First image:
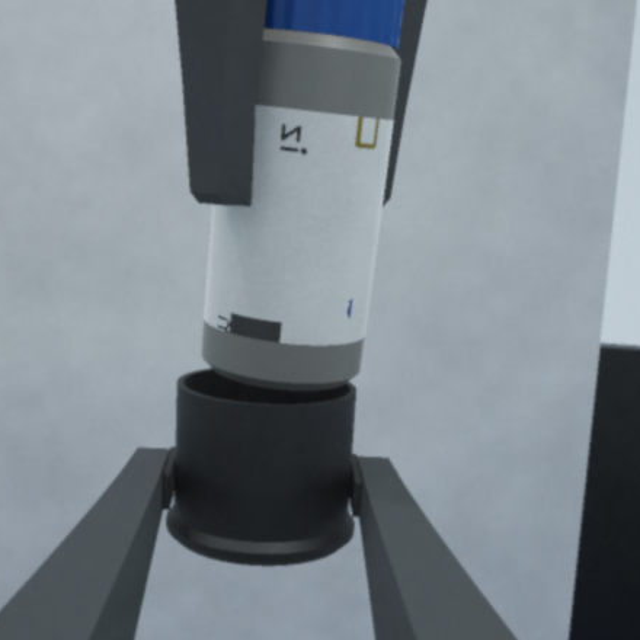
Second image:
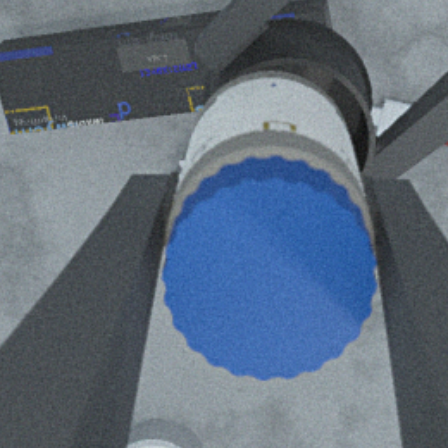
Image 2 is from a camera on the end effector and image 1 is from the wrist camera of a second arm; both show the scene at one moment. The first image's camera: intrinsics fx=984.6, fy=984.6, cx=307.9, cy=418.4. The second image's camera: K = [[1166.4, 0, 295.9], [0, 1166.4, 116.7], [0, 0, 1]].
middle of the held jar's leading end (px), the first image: (280, 370)
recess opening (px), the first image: (267, 384)
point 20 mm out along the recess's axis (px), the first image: (271, 281)
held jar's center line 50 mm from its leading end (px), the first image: (307, 106)
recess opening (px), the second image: (289, 141)
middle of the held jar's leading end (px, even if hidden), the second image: (270, 146)
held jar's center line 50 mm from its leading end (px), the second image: (270, 226)
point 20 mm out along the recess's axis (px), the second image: (289, 177)
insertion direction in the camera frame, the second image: [-0.01, -0.31, 0.95]
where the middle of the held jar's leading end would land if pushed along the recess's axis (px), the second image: (270, 142)
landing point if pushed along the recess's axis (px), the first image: (279, 381)
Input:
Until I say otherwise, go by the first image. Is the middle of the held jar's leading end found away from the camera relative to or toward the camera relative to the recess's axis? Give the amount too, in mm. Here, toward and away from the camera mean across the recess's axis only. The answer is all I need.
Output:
away, 2.8 mm
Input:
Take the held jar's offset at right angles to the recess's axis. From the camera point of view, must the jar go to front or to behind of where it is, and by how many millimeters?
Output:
To front, 2.8 mm
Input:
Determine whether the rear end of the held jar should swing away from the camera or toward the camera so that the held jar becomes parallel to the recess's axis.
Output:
away
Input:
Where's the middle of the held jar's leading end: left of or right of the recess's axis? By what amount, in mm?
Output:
right, 2.4 mm
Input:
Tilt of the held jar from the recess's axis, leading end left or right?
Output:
left
